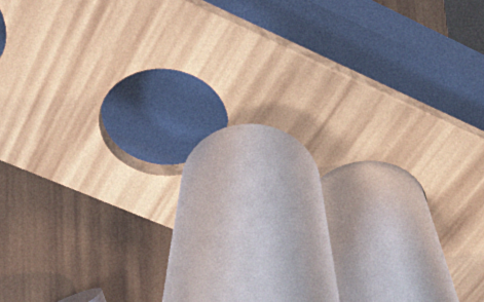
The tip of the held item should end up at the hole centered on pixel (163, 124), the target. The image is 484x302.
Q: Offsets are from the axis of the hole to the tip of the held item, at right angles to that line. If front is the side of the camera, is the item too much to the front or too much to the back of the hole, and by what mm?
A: Too much to the back, 1.2 mm.
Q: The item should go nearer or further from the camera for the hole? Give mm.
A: Nearer, 1.2 mm.
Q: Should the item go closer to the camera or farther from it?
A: Closer
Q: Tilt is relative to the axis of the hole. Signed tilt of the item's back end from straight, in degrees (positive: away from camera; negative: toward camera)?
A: -8°
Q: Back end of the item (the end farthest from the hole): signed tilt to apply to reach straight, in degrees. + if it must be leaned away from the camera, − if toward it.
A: 8°
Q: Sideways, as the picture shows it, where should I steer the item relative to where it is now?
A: Further left
